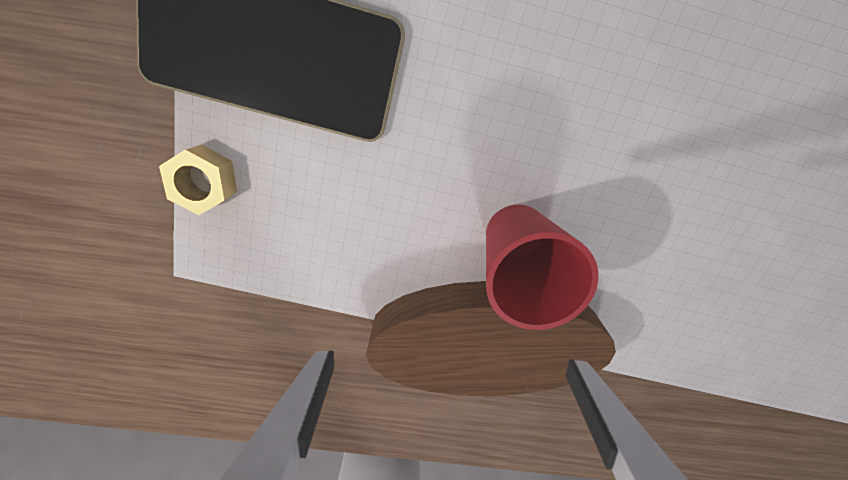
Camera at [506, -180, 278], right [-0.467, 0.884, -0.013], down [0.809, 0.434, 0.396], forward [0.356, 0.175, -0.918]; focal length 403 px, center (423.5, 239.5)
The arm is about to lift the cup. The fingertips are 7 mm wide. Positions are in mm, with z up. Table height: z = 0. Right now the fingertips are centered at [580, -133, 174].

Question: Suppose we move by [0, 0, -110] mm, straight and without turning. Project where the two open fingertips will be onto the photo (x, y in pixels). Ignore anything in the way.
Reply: [376, 230] and [506, 235]

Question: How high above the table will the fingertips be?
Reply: 64 mm

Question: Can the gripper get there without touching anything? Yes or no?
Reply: No
